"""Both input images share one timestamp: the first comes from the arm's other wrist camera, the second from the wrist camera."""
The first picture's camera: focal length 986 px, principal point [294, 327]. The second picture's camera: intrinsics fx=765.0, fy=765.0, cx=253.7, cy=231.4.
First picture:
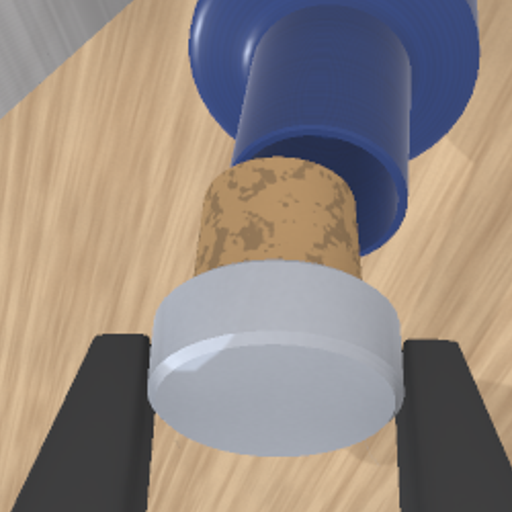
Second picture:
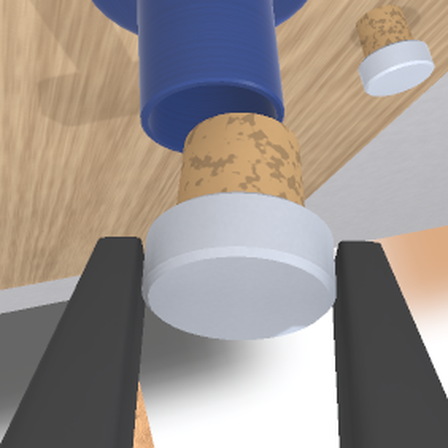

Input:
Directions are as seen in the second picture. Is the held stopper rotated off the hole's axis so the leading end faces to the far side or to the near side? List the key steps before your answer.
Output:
If it were straight, the held stopper would be seen about 61° from end-on
It's seen about 52° from end-on
Its tail end leans 61 - 52 = 9° to the near side, so its leading end points to the far side
=> far side
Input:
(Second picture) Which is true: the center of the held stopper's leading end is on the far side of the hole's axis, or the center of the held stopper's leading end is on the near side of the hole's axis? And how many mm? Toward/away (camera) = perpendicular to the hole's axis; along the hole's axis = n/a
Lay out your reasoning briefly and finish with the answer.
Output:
The second picture: leading end at [241, 150], hole at [213, 121]
The first picture: leading end at [279, 208], hole at [316, 201]
Let g be the gap along the axis, d the offset away from the second picture's camera, and s the offset to the right in the second picture
s ≈ 4.4 mm
In the second picture it looks 5.2 mm out along the axis: 0.85 g + 0.52 d - 0.01 s = 5.2
In the first picture it looks 1.5 mm out along the axis: 0.66 g - 0.75 d + 0.06 s = 1.5
Solving: g = 4.7 mm, d = 2.5 mm
=> far side, 2.5 mm
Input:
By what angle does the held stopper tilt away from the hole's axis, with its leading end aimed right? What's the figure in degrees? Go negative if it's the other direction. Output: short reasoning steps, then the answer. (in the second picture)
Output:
Leading end at [241, 150]
20 mm back along its center line: [239, 253]
If it were straight, that would be at [251, 262]
The difference has a component of 10.7 px left
At about 6.42 px/mm, that's 10.7 / 6.42 = 1.7 mm
Its tail end leans asin(1.7 / 20) = 5° that way, so its leading end points right
=> 5
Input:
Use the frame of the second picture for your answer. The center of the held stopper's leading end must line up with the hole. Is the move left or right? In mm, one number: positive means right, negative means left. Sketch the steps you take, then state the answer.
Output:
Leading end at [241, 150], hole at [213, 121]
Gap along the axis ≈ 4.6 mm
Pushed straight in, it lands at [239, 127]
Its miss has a component of 26.2 px right
Scale that way ≈ 5.93 px/mm
Offset = 26.2 / 5.93 = 4.4 mm
=> -4.4
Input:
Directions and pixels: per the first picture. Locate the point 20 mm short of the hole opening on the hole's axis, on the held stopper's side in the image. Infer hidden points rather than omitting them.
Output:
[303, 312]
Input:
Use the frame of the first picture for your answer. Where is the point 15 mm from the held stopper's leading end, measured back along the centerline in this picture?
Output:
[277, 306]
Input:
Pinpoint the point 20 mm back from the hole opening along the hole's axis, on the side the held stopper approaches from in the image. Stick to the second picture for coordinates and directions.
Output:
[220, 231]
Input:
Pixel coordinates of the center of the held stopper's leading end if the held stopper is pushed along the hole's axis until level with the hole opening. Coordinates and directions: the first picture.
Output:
[282, 185]
